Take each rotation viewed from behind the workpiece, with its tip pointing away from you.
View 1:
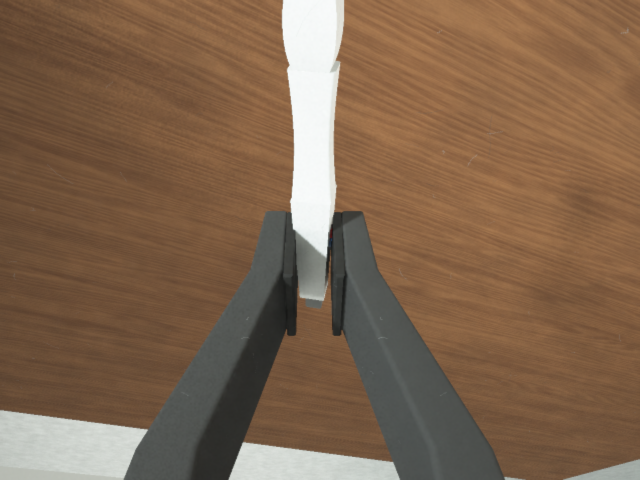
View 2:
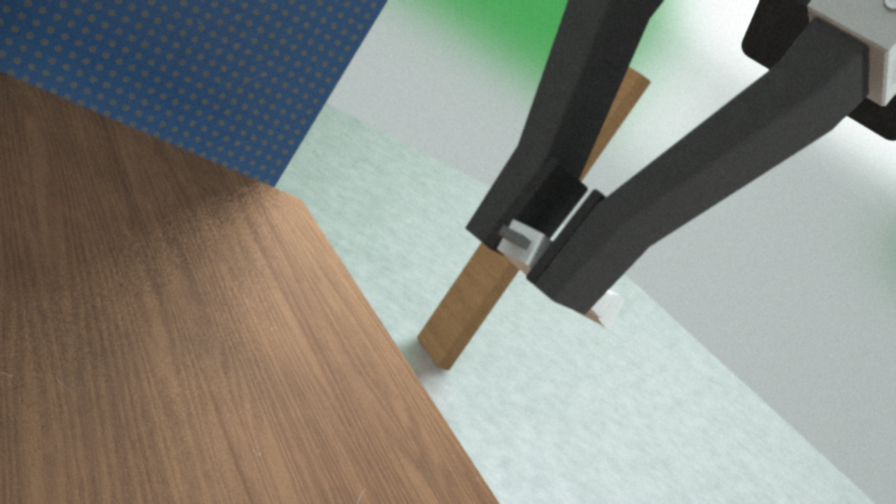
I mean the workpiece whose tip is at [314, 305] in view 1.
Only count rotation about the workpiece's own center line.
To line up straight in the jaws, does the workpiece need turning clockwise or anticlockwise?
anticlockwise
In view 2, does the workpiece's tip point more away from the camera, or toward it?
toward
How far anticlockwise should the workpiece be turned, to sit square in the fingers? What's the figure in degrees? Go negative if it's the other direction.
+11
